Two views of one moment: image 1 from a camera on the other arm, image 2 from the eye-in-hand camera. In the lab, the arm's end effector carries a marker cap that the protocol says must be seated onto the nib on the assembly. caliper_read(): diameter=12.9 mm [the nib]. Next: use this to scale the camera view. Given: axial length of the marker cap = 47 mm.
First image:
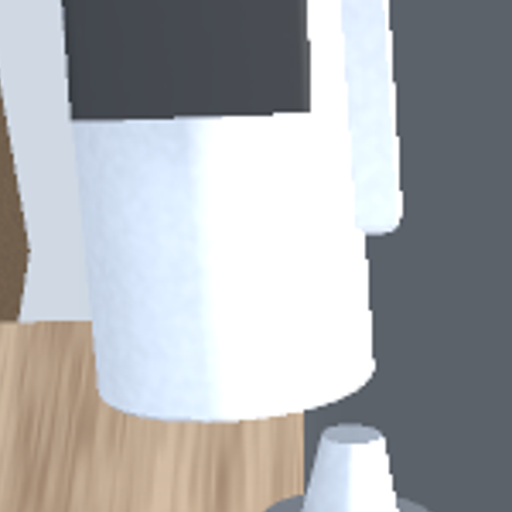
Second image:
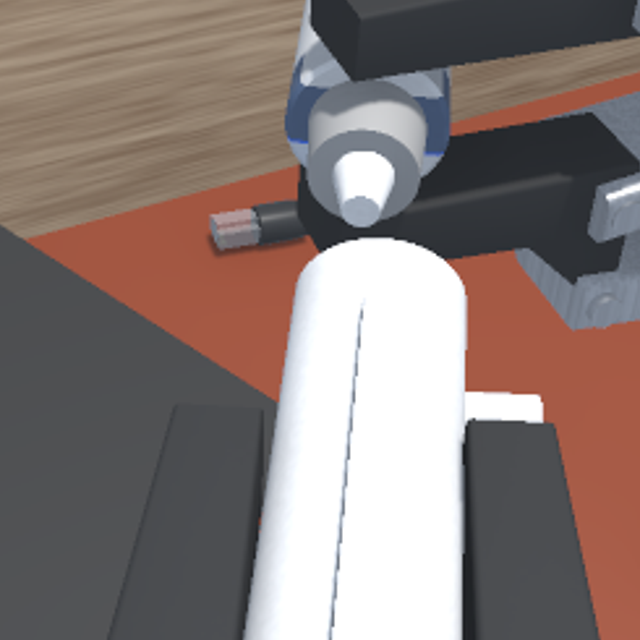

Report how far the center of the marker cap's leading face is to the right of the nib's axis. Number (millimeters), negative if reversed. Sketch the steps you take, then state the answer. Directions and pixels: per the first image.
Leading end at [236, 381], nib at [352, 434]
Gap along the axis ≈ 4.2 mm
Pushed straight on, it lands at [235, 446]
Its miss has a component of 116.6 px to the left
Scale that way ≈ 15.79 px/mm
Offset = 116.6 / 15.79 = 7.4 mm
Answer: -7.4
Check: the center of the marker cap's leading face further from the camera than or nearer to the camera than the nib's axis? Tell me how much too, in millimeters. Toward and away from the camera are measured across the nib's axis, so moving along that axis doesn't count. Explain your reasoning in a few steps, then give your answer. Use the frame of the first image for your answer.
The first image: leading end at [236, 381], nib at [352, 434]
The second image: leading end at [380, 298], nib at [360, 211]
Let g be the gap along the axis, d the offset away from the first image's camera, and s the offset to the right in the first image
s ≈ -7.4 mm
In the first image it looks 3.0 mm out along the axis: 0.95 g + 0.32 d + 0.01 s = 3.0
In the second image it looks 2.7 mm across the axis (right is positive): -1.0 d + 0.01 s = 2.7
Solving: g = 4.2 mm, d = -2.8 mm
Answer: Nearer, 2.8 mm
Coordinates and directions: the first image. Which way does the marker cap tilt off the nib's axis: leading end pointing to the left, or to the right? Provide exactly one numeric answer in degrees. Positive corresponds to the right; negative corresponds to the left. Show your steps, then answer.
Leading end at [236, 381]
10 mm back along its center line: [223, 223]
If it were straight, that would be at [239, 223]
The difference has a component of 15.9 px to the left
At about 16.39 px/mm, that's 15.9 / 16.39 = 1.0 mm
Its rear end leans asin(1.0 / 10) = 6° that way, so its leading end points to the right
Answer: 6
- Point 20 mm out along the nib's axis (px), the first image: [361, 126]
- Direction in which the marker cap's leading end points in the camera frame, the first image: [0.07, 0.98, 0.18]
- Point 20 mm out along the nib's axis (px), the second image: [349, 350]
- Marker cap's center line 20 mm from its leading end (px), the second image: [367, 463]
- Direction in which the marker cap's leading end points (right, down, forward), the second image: [0.04, -0.62, 0.79]
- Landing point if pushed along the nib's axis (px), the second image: [382, 271]
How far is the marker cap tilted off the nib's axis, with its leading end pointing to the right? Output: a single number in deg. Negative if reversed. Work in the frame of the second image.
1
